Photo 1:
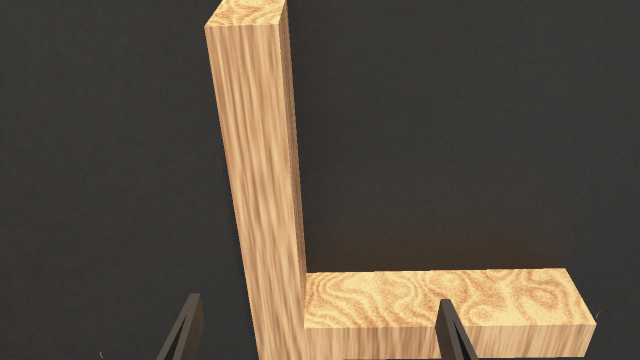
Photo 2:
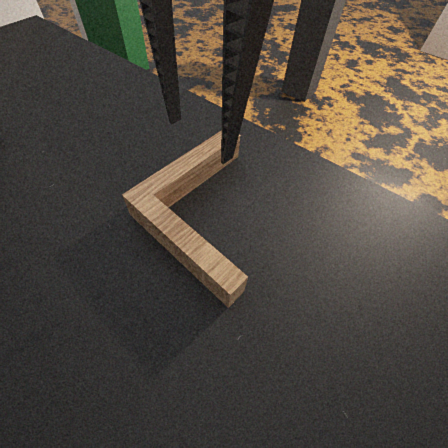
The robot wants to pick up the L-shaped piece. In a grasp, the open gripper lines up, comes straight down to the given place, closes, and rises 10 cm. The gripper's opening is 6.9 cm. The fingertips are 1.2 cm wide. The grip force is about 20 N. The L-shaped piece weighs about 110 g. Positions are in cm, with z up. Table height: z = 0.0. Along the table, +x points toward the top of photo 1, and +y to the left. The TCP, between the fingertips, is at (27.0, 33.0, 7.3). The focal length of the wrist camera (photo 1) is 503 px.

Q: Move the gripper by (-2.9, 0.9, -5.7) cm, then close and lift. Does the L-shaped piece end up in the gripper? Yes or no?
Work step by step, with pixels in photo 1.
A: Open fingertips: (218, 251) and (383, 254)
Their height above the table: 1.6 cm
Way in: clear.
The fingers overlap it by 1.7 cm from their tips.
Width at the pads: 2.1 cm
Once gripped, the pads press on it head-on.
Weight: about 110 g
Center of mass: (352, 256), 3.2 cm horizontally from the middle of where it's gripped
The pads can hold that.
Answer: Yes

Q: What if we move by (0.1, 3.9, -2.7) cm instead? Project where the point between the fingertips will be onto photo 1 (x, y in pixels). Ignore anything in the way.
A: (205, 245)

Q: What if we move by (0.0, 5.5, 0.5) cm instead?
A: (126, 320)
